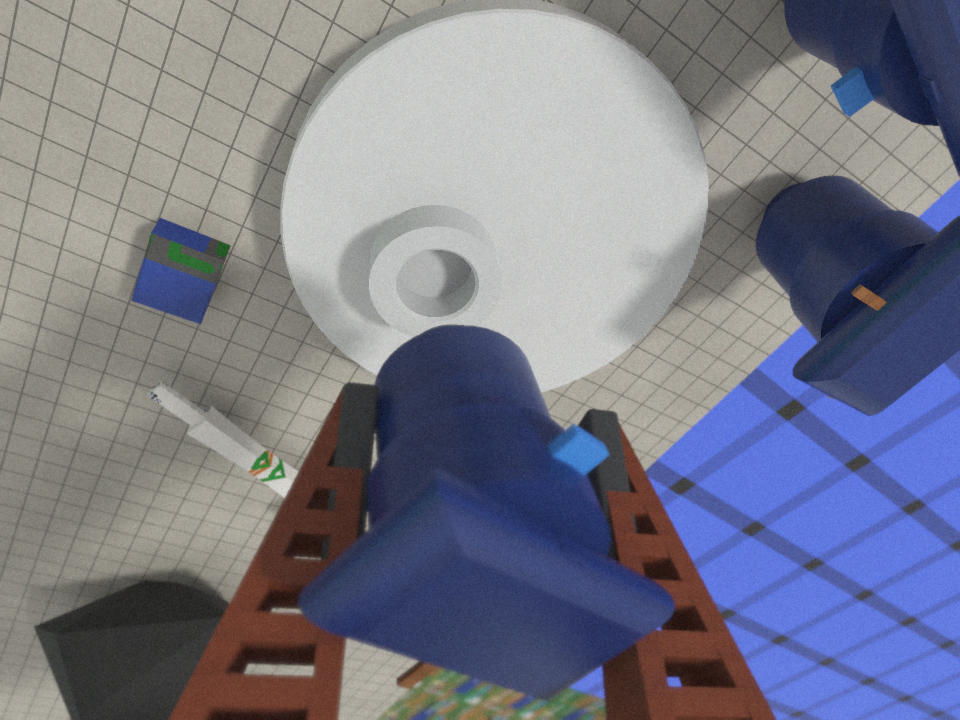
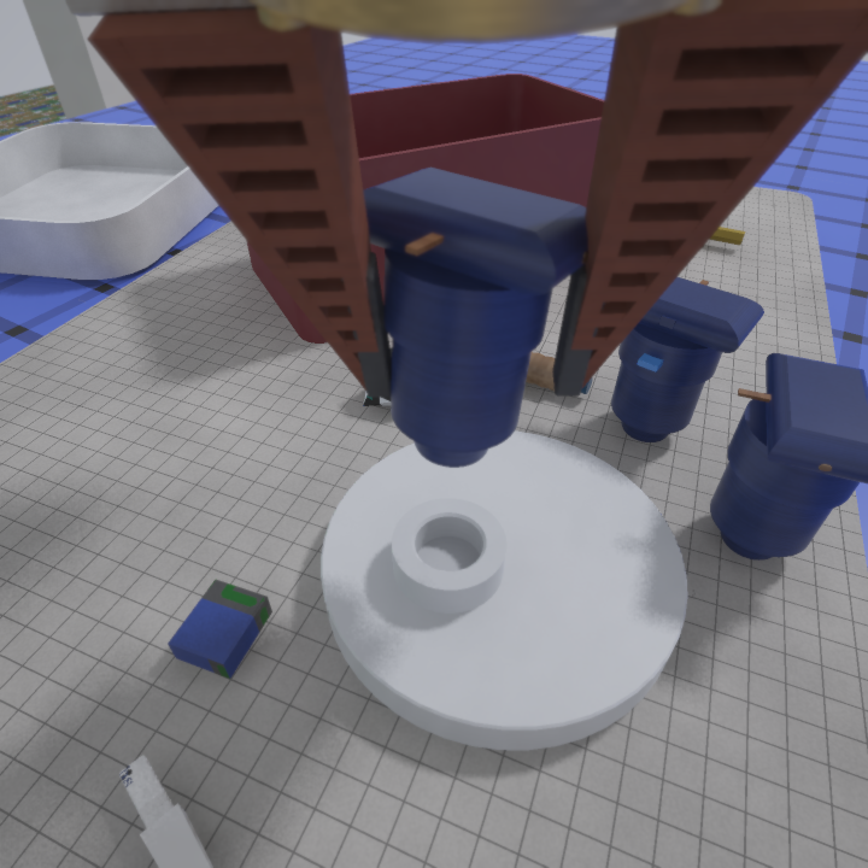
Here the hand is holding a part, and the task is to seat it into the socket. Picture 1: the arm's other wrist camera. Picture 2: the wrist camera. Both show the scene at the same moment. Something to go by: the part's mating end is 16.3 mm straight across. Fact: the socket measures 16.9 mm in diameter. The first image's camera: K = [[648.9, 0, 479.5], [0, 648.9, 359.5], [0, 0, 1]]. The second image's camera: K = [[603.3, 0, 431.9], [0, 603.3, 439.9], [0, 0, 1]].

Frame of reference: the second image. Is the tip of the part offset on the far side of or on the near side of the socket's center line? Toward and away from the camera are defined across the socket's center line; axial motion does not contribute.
Far side
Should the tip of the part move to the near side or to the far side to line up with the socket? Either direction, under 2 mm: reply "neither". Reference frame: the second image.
Near side
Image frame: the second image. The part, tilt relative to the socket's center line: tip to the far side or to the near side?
Near side
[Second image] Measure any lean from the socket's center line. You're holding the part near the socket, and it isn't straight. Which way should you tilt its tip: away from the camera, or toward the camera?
away
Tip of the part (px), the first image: [447, 361]
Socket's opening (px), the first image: [436, 286]
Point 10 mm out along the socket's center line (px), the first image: [438, 313]
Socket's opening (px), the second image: [449, 540]
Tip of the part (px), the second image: [451, 443]
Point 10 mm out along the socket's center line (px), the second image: [449, 514]
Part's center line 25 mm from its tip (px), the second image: [461, 342]
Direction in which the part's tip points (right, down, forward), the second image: [-0.06, 0.78, 0.63]
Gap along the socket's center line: 29 mm
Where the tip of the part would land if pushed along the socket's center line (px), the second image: [448, 530]
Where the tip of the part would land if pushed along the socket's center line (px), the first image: [438, 273]
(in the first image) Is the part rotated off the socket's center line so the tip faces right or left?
Left
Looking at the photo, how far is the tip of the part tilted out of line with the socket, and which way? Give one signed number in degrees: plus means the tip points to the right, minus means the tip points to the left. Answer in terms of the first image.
-4.1°
